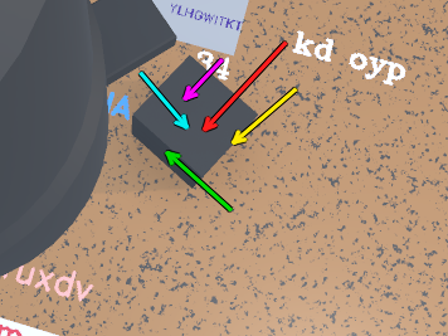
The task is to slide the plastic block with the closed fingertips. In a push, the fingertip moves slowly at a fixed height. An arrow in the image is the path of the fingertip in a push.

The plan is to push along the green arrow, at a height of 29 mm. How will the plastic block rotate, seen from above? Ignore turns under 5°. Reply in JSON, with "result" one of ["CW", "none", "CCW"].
{"result": "CW"}
